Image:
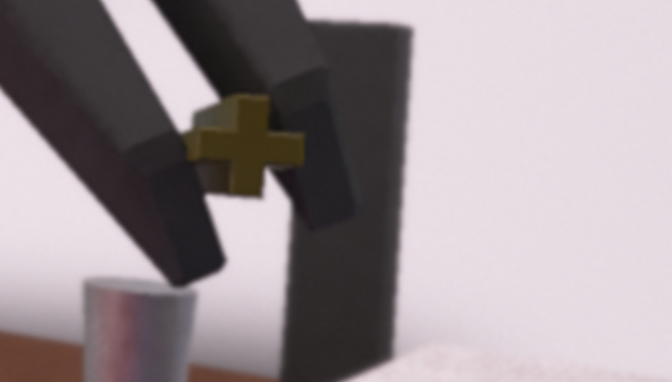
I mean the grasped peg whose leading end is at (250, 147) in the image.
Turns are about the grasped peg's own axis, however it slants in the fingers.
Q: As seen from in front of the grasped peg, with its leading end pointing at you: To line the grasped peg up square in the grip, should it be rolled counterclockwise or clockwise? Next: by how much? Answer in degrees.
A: 28° counterclockwise
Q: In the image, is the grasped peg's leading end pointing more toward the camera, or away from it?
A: Toward
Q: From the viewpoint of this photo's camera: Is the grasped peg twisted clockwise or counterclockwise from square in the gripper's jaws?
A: Clockwise
